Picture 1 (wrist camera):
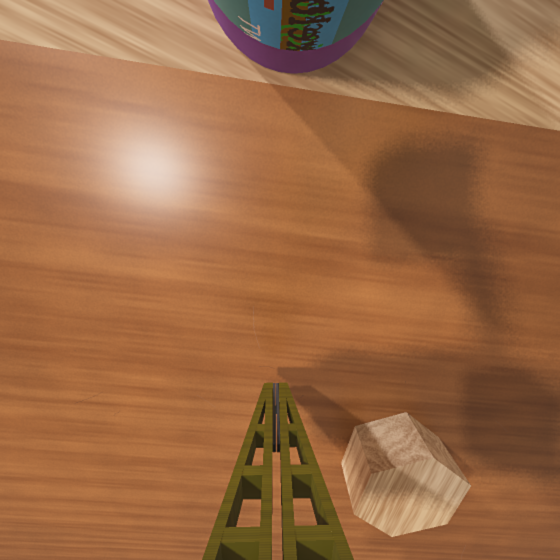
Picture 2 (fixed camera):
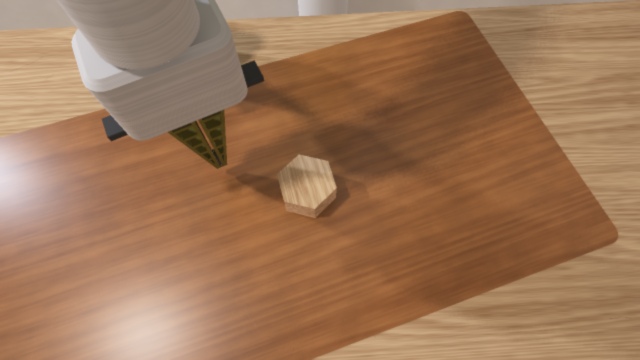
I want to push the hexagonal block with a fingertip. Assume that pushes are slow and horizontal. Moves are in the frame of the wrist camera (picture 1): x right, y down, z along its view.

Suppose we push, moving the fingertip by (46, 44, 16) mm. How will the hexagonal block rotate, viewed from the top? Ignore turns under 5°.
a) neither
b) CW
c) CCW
a
